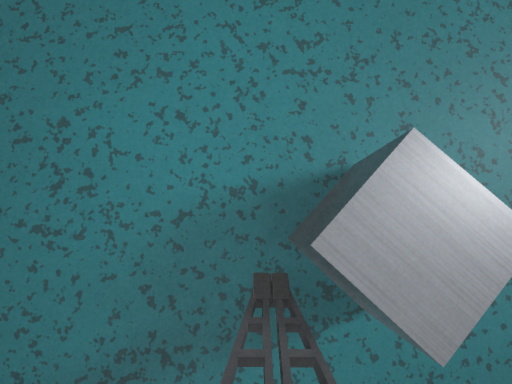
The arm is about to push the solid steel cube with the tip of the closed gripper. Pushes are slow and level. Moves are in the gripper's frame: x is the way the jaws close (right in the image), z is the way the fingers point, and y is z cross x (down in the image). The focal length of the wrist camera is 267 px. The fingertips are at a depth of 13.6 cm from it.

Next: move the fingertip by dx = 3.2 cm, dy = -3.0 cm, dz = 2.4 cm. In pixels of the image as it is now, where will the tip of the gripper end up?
(330, 202)

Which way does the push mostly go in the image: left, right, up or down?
up

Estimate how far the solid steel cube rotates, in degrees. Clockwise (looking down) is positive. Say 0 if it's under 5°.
27
